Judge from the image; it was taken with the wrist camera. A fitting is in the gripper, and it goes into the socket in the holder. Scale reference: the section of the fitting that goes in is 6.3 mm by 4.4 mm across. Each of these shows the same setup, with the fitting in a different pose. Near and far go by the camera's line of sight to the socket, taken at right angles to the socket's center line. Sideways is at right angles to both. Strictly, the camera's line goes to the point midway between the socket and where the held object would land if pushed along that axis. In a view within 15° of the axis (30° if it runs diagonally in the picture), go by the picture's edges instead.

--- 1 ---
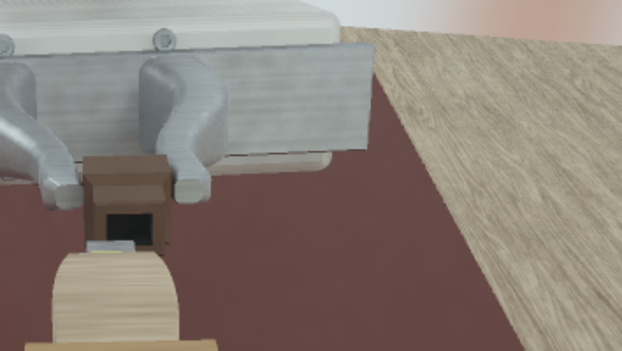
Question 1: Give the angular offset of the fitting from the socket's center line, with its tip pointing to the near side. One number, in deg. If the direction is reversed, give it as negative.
0

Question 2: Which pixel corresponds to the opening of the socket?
(129, 230)

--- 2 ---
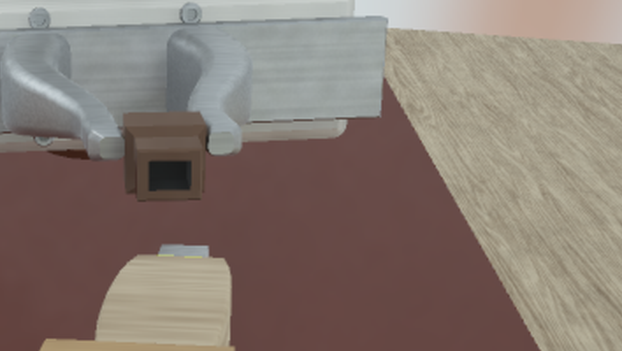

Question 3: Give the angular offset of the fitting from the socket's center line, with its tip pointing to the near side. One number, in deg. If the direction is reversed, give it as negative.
-3

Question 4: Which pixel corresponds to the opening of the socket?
(169, 175)

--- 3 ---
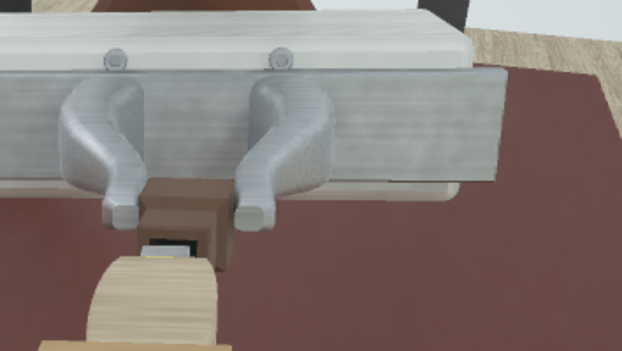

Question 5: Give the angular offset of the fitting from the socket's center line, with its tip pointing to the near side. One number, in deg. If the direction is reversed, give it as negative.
-2

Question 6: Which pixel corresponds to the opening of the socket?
(173, 255)

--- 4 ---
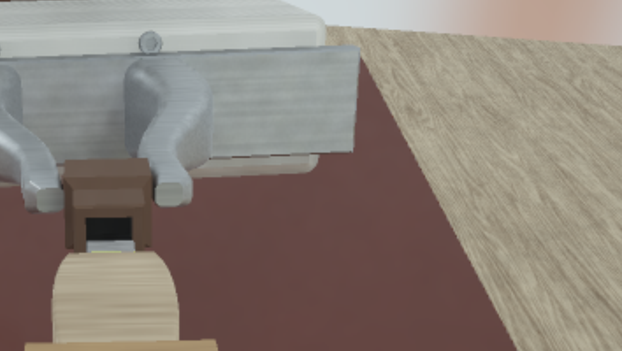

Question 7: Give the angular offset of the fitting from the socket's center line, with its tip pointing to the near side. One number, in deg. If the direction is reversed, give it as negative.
0

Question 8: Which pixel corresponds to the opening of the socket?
(109, 233)

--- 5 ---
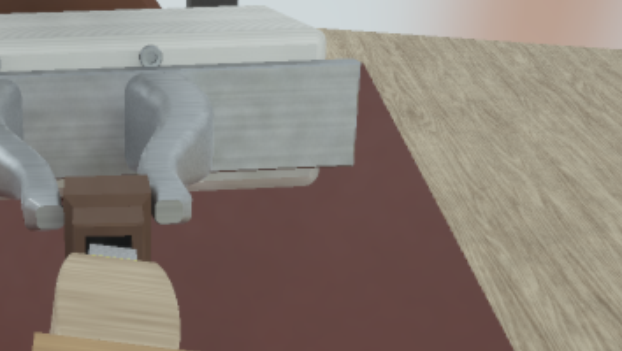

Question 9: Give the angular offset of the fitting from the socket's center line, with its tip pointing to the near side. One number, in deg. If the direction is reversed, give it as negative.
-1

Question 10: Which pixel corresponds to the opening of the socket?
(108, 251)
